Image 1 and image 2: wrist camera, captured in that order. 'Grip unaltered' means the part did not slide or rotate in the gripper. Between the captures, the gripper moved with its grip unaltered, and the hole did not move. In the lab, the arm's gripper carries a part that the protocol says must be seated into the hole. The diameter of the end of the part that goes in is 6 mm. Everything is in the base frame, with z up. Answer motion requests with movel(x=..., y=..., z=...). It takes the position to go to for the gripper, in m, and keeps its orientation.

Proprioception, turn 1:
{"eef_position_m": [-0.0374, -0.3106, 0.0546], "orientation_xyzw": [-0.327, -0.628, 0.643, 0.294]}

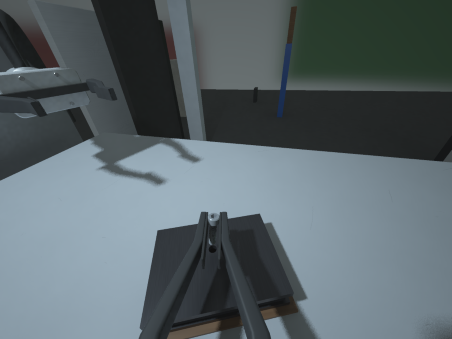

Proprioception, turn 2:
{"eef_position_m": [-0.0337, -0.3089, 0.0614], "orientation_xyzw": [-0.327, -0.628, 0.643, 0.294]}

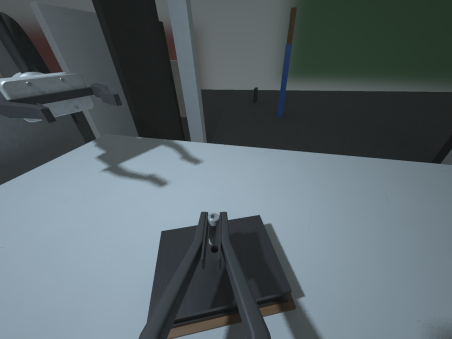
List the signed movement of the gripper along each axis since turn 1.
[0.0037, 0.0017, 0.0068]

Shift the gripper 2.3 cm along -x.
movel(x=-0.0567, y=-0.3089, z=0.0614)
